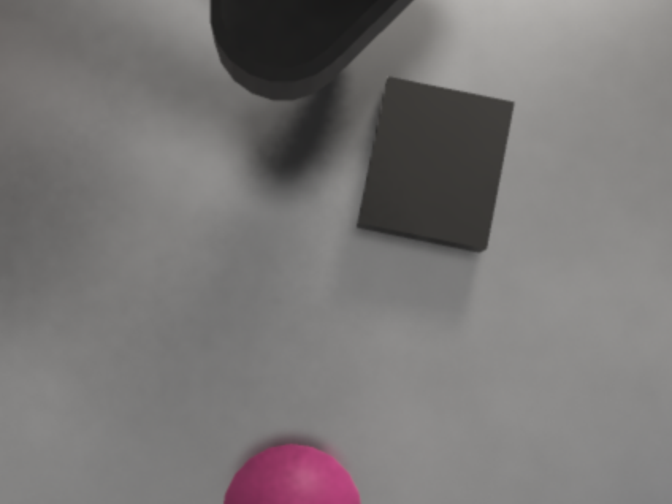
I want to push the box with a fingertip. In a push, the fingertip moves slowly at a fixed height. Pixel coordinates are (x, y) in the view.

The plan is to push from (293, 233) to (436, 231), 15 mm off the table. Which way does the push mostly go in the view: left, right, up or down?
right

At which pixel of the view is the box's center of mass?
(434, 165)

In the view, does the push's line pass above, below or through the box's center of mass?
Below it

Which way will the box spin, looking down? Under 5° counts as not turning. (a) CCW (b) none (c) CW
a
